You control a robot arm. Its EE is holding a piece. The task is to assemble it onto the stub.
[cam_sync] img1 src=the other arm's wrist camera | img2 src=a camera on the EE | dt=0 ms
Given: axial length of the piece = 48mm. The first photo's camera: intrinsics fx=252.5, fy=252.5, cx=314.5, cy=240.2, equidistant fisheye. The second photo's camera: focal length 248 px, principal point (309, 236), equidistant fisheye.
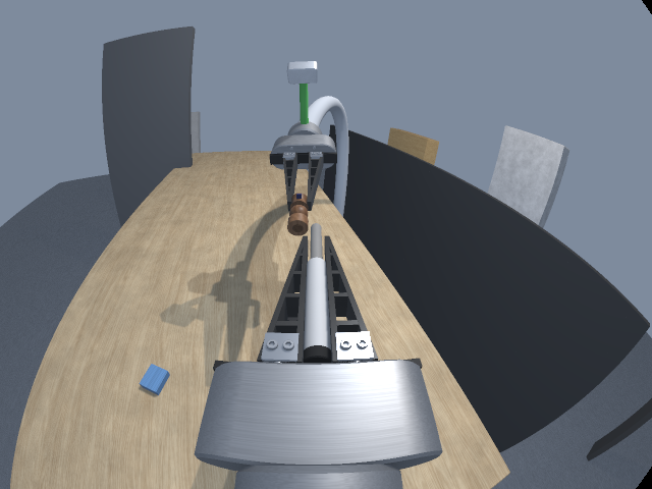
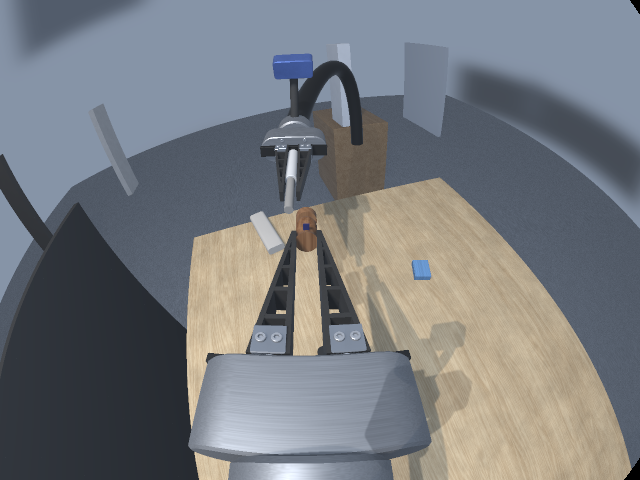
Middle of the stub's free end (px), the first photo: (316, 227)
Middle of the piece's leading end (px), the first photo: (297, 228)
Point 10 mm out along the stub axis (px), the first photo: (315, 222)
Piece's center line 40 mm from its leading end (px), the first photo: (299, 204)
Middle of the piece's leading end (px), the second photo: (306, 215)
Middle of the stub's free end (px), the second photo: (288, 210)
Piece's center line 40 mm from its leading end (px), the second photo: (306, 237)
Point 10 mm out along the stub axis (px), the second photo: (288, 216)
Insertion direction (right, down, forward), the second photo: [-0.02, -0.69, 0.72]
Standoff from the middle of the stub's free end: 6 mm
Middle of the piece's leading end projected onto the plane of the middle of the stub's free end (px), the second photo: (306, 212)
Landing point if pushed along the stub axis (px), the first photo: (297, 231)
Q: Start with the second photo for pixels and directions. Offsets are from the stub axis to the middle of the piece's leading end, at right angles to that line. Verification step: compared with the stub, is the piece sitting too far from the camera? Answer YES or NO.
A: YES
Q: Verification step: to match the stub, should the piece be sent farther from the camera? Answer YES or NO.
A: NO
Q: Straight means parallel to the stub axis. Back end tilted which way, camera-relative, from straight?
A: Toward the camera.
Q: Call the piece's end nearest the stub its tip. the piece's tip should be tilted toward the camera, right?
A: yes
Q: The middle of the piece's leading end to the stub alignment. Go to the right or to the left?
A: Left
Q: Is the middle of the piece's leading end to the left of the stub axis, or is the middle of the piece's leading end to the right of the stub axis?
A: Right
